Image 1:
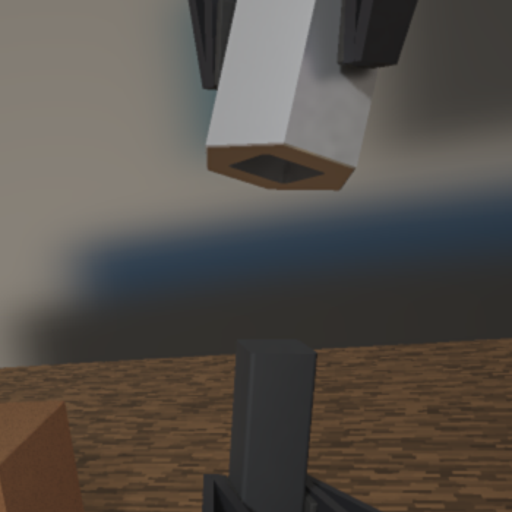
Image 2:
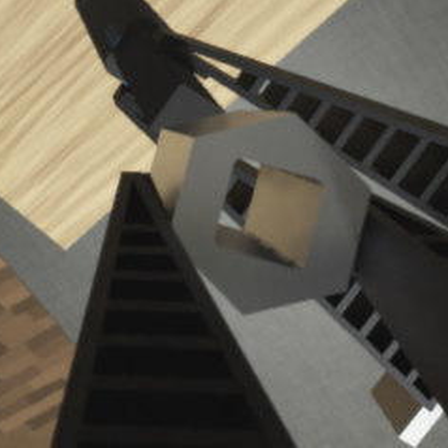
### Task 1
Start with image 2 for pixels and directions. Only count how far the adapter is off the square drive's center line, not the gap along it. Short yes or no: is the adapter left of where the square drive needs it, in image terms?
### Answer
Yes
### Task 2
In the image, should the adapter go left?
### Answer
No
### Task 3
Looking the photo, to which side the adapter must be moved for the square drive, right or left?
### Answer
Right
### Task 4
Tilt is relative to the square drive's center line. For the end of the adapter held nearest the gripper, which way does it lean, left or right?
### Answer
left
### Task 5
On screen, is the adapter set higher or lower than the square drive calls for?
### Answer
lower
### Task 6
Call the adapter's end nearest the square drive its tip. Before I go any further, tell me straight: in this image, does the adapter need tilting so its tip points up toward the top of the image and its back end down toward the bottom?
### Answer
Yes
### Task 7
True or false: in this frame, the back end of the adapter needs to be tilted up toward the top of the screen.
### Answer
False
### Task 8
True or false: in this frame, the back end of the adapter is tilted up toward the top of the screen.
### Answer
True
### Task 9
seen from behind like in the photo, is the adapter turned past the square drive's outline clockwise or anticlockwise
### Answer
anticlockwise
